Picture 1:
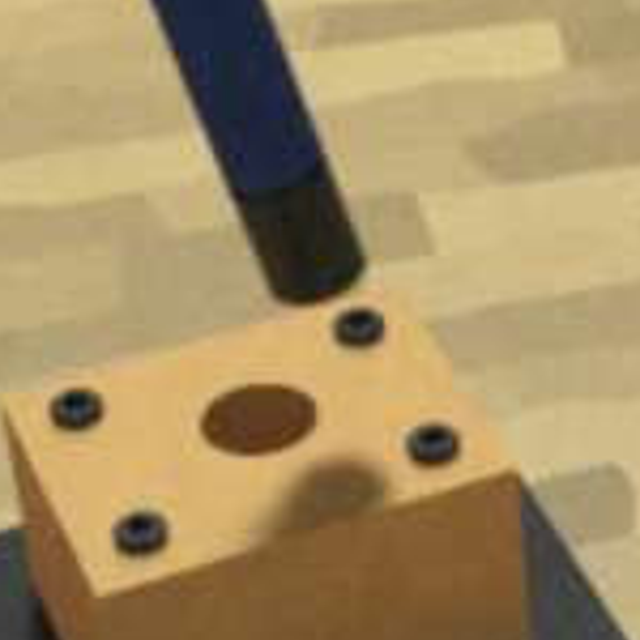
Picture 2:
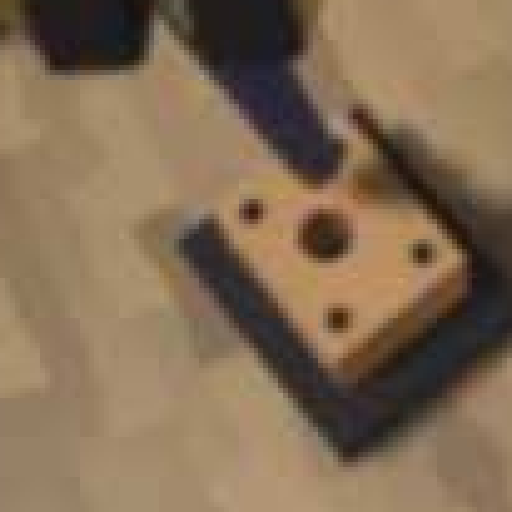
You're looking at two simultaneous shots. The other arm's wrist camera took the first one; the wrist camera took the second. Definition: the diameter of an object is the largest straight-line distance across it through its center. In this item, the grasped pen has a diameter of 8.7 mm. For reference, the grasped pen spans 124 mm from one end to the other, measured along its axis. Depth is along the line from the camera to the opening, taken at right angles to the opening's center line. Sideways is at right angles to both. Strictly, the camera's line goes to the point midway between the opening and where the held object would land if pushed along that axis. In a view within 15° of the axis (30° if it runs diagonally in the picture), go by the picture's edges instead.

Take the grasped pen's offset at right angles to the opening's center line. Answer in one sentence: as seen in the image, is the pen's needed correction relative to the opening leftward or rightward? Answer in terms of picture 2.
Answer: Its needed correction is leftward.

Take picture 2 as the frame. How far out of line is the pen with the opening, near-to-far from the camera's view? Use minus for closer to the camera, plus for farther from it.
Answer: +7 mm

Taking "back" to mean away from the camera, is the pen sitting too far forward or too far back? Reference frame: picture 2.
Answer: too far back

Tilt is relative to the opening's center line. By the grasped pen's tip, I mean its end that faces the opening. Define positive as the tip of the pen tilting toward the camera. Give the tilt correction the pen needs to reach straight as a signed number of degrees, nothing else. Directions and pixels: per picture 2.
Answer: 13

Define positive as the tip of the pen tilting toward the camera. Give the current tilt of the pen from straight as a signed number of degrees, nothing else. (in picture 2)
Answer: -13
